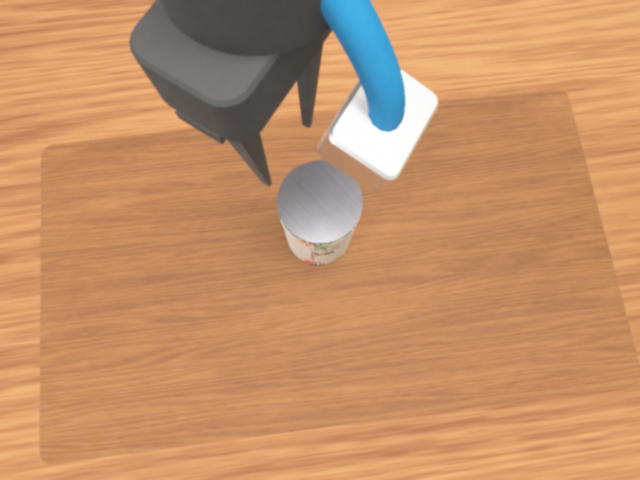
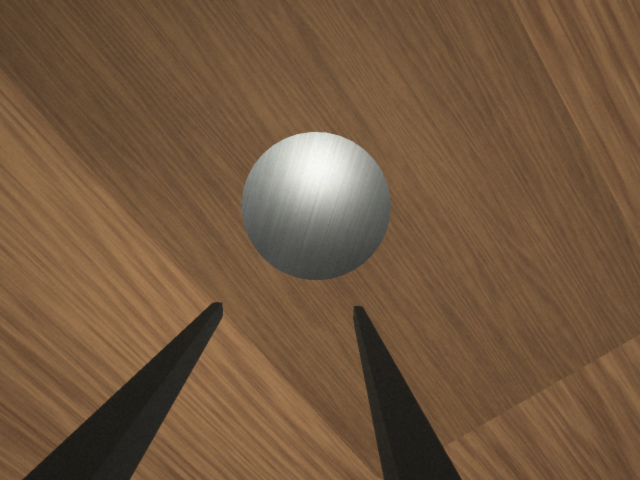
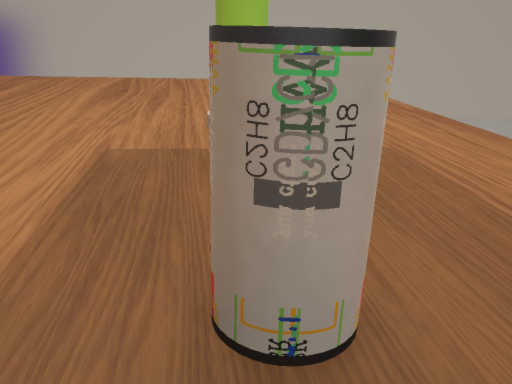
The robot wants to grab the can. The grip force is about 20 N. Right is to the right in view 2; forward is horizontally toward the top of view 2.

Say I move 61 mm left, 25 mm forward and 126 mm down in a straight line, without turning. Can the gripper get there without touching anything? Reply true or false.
false
